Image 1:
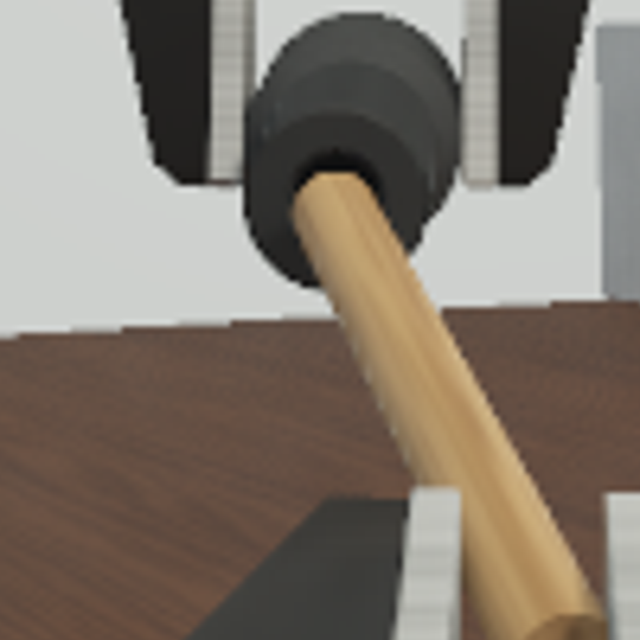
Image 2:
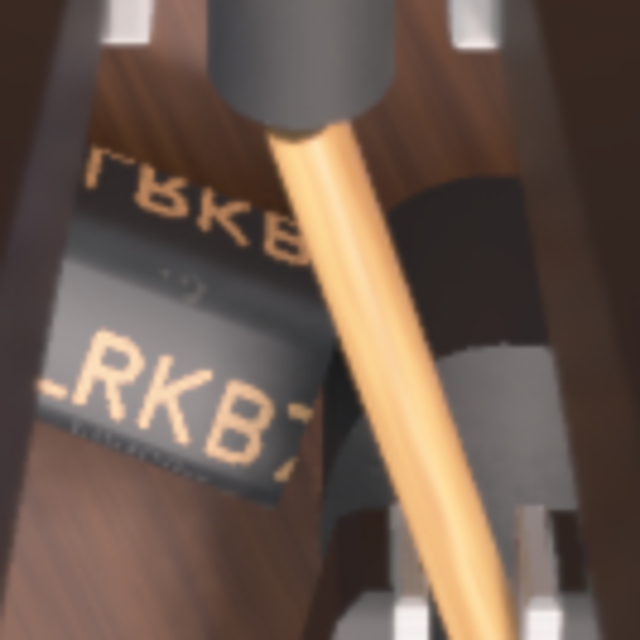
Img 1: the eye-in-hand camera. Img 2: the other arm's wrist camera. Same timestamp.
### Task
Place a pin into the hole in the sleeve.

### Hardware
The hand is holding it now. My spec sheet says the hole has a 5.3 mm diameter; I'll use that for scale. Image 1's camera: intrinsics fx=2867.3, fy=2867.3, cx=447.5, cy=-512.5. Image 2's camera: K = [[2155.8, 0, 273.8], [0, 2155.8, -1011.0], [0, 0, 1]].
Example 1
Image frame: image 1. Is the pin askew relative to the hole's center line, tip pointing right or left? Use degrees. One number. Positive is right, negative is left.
-15.2
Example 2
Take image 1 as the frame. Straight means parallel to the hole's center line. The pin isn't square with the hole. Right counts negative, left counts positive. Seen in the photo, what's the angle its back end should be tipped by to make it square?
15.2°
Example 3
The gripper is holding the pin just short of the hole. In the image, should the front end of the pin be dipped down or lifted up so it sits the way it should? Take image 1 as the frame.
down
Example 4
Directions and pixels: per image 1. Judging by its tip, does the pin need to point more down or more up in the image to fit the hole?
down
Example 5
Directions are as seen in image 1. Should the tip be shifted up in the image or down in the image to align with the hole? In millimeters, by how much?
0.0 mm
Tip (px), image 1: (333, 211)
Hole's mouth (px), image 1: (335, 200)
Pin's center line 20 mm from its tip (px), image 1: (408, 357)
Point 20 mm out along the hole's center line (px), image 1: (310, 287)
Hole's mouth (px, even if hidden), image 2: (300, 67)
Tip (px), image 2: (301, 108)
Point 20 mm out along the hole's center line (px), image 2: (299, 350)
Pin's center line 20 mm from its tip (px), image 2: (382, 337)
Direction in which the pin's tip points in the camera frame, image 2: [-0.26, -0.91, -0.33]
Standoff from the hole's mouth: 2.8 mm
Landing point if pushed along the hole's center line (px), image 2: (301, 67)
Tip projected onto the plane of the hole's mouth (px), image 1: (336, 200)
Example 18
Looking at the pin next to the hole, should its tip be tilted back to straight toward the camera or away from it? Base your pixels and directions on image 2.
Its tip should be tilted back away from the camera.
